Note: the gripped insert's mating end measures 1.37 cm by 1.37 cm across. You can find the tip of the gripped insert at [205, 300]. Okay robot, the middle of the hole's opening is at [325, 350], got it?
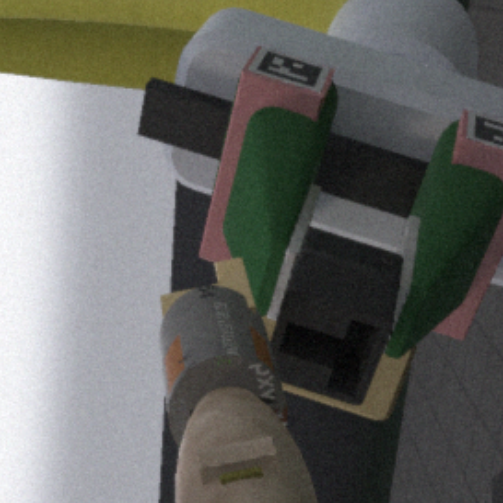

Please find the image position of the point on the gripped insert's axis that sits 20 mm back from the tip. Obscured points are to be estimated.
[219, 371]
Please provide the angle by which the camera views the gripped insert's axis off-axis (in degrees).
31
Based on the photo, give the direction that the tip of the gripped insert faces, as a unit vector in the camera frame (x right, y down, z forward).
[-0.14, -0.59, 0.80]
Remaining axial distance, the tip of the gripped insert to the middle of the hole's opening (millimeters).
3.3 mm
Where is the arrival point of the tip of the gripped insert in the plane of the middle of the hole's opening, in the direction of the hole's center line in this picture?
[209, 290]
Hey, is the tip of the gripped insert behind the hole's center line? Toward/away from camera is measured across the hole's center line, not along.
No
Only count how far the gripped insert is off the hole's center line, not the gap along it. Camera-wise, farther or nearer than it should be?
Nearer
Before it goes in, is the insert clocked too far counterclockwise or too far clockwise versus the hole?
counterclockwise
